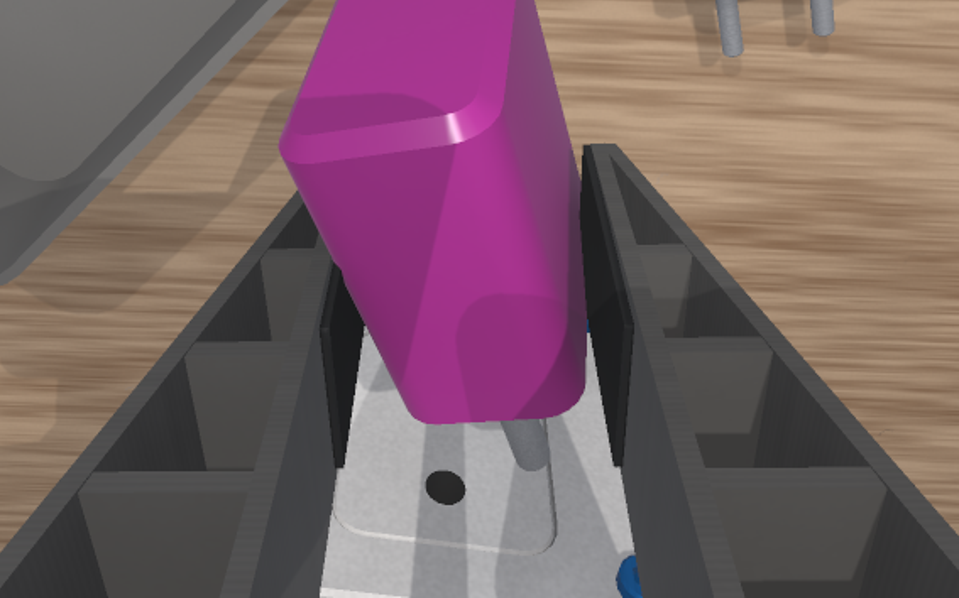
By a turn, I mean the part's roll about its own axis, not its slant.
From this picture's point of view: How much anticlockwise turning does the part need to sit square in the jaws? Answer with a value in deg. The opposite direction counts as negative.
+6
